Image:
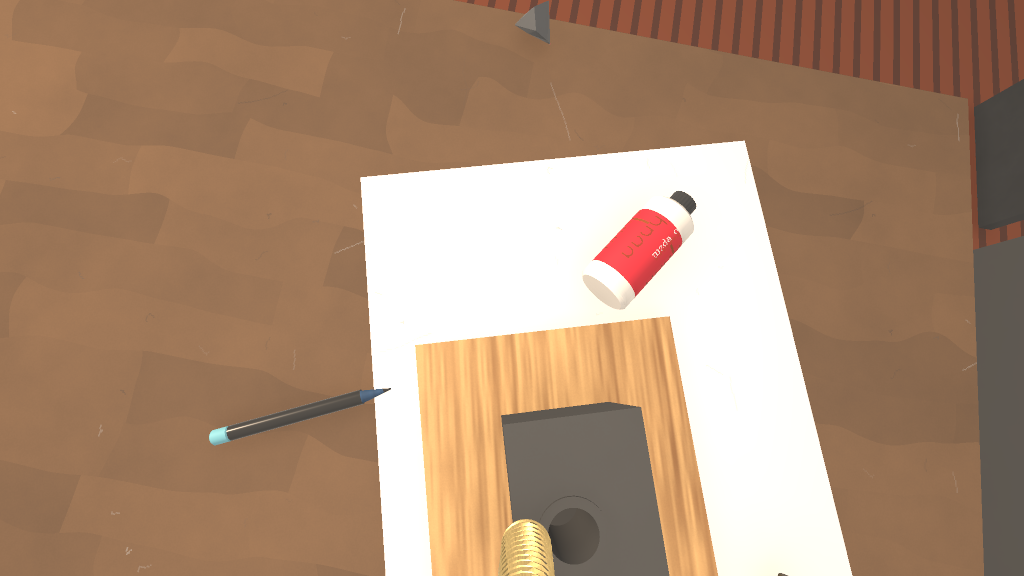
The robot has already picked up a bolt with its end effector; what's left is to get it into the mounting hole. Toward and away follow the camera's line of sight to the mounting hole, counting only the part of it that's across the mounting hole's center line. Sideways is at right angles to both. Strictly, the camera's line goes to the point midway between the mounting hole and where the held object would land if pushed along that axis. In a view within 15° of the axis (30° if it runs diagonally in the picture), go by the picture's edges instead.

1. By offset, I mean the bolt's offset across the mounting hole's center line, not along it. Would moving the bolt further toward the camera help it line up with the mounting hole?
No
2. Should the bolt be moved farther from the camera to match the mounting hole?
Yes
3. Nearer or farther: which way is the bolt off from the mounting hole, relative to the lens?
Nearer
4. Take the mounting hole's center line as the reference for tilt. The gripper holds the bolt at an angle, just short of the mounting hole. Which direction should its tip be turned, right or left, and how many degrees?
Left, 7 degrees
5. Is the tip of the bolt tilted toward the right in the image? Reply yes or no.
yes
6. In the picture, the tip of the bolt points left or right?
right
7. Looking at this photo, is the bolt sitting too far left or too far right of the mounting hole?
It's sitting too far left.
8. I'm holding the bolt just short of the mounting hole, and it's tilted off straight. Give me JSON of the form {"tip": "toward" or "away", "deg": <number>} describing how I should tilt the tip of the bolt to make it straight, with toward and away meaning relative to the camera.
{"tip": "away", "deg": 9}
